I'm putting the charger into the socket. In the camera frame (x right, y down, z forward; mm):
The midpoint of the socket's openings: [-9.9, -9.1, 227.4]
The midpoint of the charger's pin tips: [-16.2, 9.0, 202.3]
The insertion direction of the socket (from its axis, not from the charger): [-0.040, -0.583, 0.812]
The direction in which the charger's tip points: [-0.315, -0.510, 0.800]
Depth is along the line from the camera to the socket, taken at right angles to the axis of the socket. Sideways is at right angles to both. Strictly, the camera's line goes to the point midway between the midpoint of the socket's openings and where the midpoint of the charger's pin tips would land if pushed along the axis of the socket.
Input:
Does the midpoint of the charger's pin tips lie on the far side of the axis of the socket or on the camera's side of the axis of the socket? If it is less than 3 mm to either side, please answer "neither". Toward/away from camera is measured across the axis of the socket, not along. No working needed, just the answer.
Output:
neither
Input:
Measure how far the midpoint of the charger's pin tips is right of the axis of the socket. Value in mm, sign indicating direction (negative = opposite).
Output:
-7
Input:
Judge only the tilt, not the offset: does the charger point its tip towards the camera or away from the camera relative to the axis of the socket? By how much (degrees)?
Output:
away, 4°
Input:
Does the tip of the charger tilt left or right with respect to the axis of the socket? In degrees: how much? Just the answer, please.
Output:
left, 16°
